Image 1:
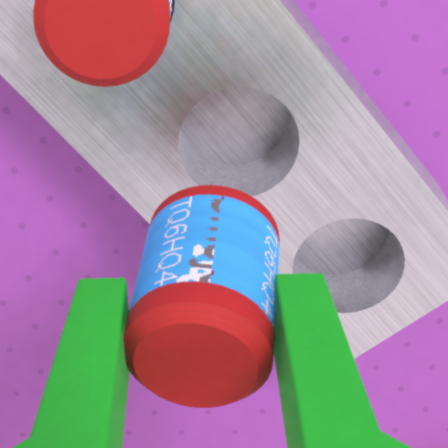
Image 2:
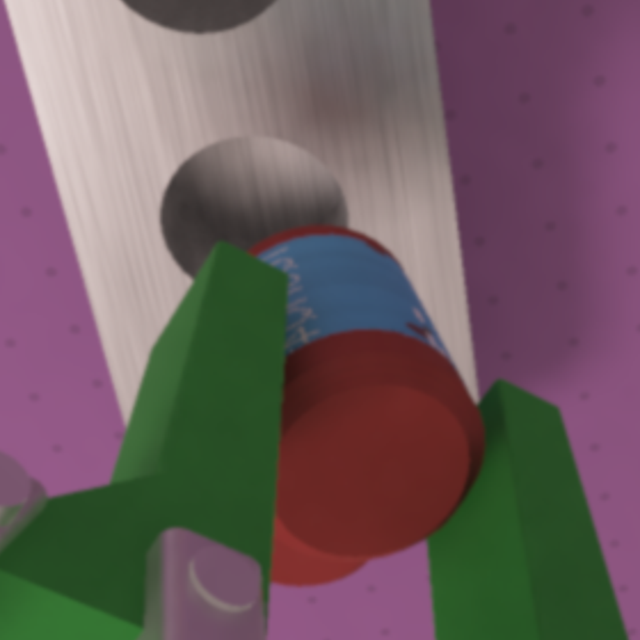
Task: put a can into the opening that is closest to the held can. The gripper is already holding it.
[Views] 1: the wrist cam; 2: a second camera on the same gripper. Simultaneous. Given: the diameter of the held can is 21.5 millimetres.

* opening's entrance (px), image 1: [238, 144]
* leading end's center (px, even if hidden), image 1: [215, 229]
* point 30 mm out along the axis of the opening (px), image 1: [248, 223]
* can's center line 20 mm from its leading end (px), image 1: [202, 315]
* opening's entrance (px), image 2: [254, 221]
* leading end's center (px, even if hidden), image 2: [309, 310]
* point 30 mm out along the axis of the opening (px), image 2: [239, 365]
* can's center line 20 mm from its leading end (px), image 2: [346, 410]
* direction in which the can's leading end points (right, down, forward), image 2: [-0.18, -0.42, 0.89]
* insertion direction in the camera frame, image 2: [0.00, -0.50, 0.87]
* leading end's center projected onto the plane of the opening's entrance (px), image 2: [312, 207]
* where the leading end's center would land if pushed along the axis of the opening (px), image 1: [211, 170]

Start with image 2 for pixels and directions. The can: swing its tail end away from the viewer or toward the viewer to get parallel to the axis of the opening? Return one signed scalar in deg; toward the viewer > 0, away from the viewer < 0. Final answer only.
-6

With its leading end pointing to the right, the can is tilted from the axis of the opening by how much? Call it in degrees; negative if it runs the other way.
-10

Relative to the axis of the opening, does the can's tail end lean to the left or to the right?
right

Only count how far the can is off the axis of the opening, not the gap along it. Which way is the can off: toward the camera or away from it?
Toward the camera, 2.4 mm.

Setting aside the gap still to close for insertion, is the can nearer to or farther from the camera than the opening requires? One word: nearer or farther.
nearer
